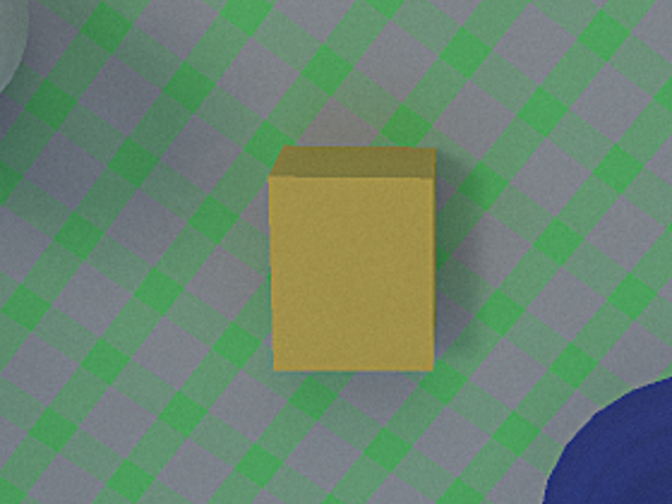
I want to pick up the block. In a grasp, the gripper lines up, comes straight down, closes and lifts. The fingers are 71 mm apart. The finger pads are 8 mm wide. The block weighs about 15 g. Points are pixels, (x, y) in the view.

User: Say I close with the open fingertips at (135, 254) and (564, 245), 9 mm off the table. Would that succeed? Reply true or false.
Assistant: true
